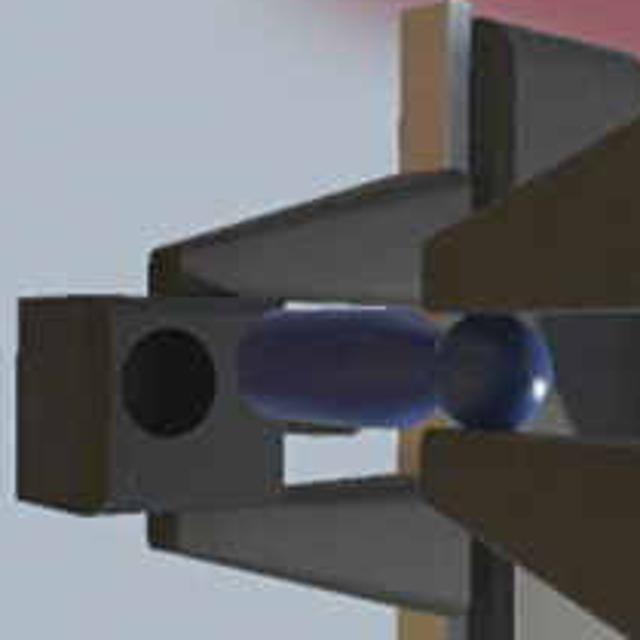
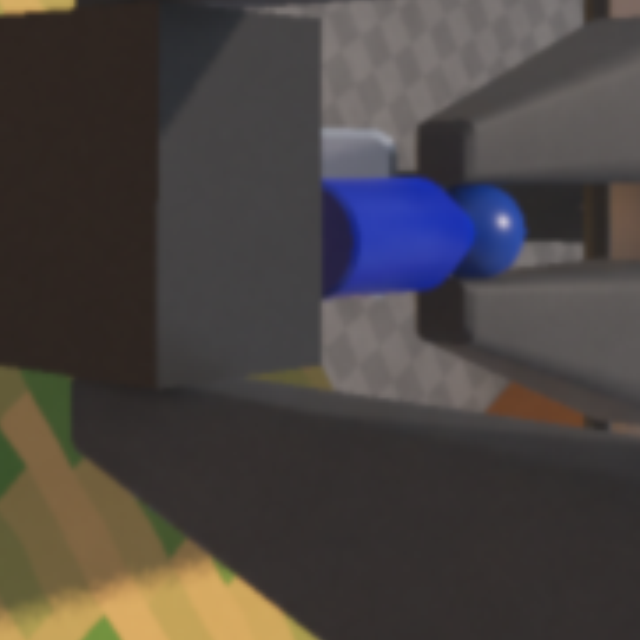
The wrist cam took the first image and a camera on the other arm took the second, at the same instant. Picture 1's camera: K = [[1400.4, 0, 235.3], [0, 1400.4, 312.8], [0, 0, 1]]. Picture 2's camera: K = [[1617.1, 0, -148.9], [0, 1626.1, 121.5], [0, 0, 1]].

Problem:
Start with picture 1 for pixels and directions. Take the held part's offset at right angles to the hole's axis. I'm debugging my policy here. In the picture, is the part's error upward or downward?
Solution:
Upward
